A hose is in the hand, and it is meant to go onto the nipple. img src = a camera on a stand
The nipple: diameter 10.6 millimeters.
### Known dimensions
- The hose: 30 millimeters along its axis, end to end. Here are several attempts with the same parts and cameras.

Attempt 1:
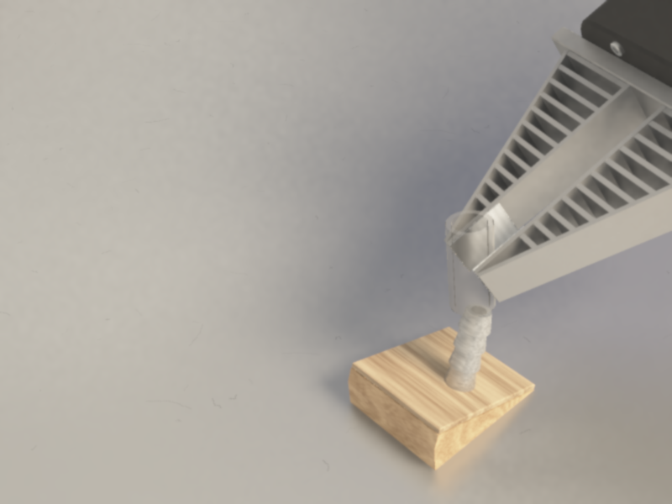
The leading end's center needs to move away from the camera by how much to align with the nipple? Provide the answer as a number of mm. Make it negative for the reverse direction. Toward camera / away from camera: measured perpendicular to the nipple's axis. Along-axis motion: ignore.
2
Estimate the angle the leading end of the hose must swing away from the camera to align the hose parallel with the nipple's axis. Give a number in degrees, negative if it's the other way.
-9
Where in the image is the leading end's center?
[472, 303]
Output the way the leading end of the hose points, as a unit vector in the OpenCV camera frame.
[0.10, 0.83, 0.54]
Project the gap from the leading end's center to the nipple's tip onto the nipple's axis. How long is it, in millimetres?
3 mm

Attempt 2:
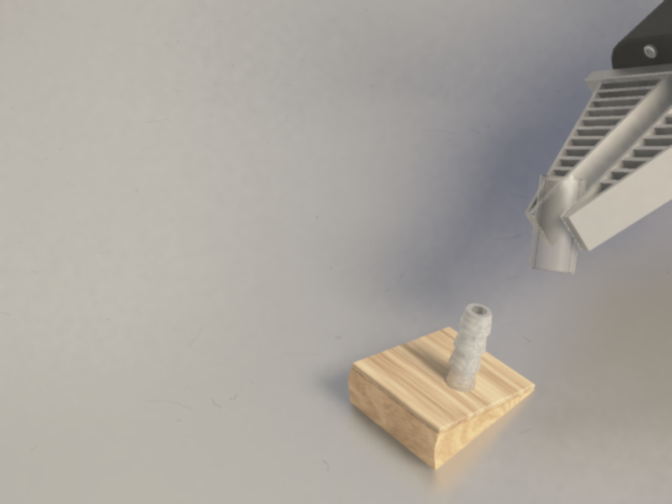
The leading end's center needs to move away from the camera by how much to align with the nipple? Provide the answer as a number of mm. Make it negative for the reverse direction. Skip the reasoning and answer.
-15
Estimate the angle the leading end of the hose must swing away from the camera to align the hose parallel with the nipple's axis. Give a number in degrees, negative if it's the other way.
24
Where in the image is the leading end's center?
[551, 270]
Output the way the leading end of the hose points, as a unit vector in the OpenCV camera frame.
[-0.12, 0.99, 0.05]
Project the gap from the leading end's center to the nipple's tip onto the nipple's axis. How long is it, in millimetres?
13 mm

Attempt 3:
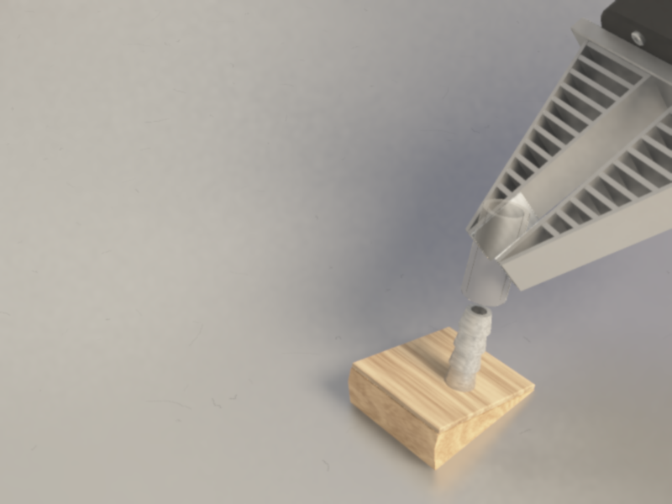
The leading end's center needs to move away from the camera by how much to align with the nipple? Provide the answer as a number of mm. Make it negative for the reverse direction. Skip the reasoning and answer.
0
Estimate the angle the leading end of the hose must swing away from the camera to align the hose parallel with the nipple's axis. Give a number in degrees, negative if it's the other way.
0
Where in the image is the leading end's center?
[483, 294]
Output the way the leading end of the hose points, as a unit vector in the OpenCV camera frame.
[-0.16, 0.87, 0.46]
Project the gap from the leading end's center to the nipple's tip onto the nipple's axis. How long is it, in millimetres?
6 mm

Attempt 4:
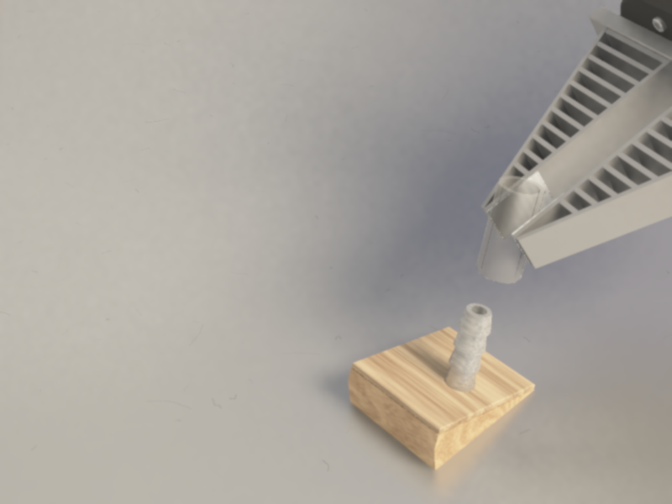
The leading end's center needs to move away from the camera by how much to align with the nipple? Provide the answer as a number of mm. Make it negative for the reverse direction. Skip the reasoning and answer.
-5
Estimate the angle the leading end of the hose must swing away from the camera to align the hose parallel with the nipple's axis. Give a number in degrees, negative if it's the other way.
0
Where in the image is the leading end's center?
[498, 272]
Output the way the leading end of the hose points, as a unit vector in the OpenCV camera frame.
[-0.16, 0.87, 0.46]
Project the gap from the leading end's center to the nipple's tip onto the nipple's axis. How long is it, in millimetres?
13 mm

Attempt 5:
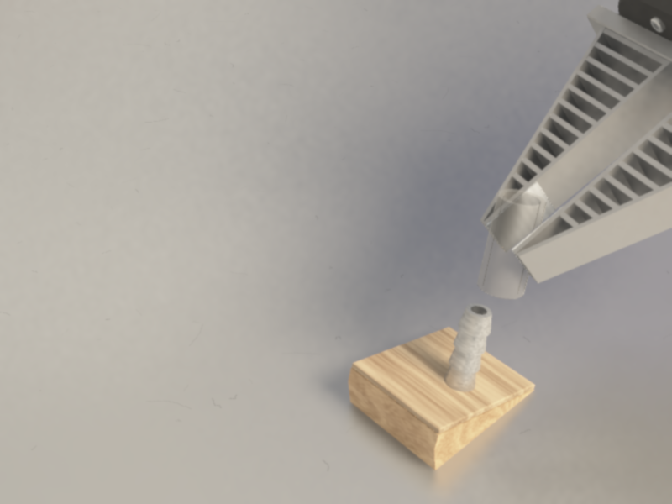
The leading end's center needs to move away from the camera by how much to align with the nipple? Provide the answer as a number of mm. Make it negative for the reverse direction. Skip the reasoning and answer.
5
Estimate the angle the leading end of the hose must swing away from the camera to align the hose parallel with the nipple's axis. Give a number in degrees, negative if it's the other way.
3
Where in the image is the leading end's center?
[500, 288]
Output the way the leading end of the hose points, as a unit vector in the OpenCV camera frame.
[-0.15, 0.90, 0.40]
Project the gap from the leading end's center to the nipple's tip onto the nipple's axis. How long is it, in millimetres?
12 mm

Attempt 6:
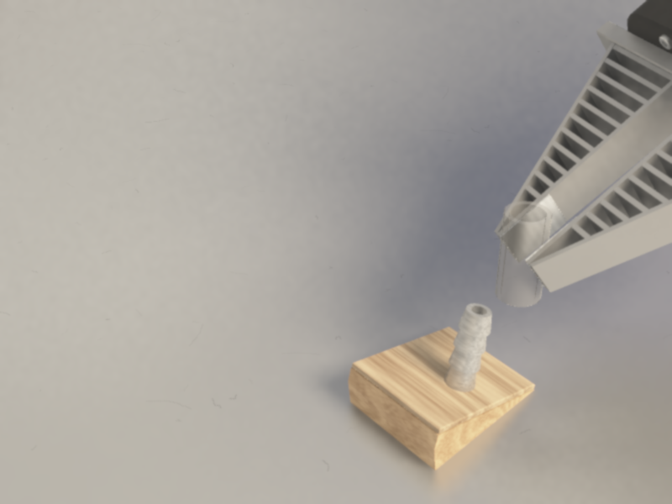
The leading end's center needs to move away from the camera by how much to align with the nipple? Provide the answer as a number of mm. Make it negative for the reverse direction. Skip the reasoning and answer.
-7
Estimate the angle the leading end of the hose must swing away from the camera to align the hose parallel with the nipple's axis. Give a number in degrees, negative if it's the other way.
-7
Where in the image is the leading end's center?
[518, 294]
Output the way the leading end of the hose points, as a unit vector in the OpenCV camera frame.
[-0.01, 0.85, 0.53]
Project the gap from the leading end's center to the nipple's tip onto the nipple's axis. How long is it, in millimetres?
6 mm

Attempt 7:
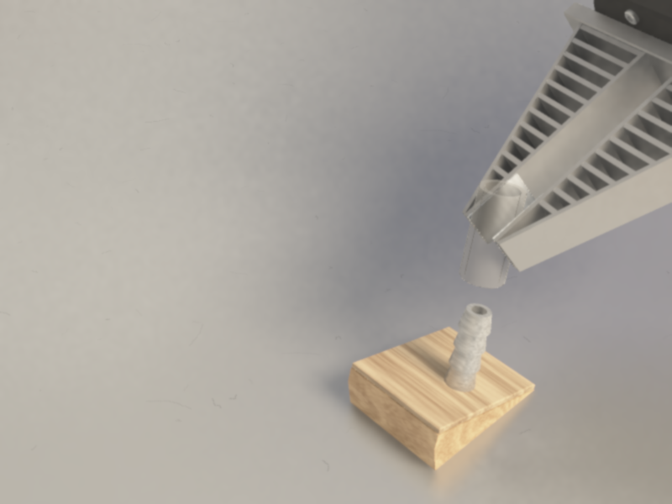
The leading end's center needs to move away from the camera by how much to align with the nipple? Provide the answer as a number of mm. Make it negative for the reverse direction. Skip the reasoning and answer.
1
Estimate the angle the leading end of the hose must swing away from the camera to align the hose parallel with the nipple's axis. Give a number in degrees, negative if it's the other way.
2
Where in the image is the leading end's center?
[481, 277]
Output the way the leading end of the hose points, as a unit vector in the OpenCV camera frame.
[-0.15, 0.89, 0.43]
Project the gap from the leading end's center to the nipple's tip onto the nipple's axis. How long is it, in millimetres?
12 mm

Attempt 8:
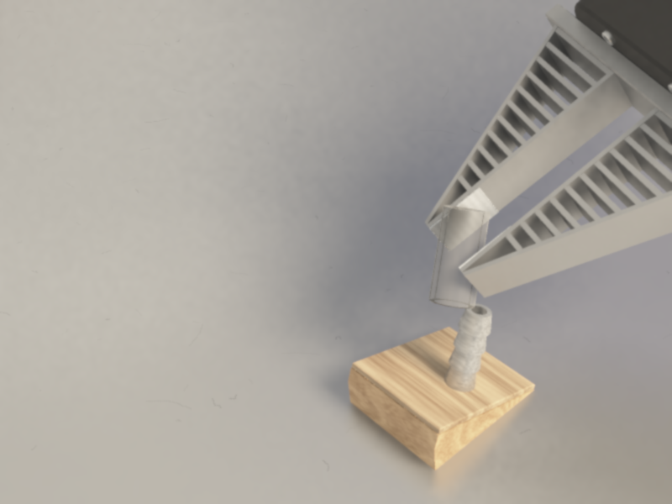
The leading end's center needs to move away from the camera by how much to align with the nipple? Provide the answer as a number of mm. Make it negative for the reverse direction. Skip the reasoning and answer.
5
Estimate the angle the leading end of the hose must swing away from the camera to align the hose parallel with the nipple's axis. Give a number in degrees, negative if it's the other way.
20
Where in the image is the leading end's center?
[451, 303]
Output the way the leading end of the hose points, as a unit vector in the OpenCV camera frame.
[-0.14, 0.98, 0.12]
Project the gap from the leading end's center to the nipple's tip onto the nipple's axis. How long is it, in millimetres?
3 mm
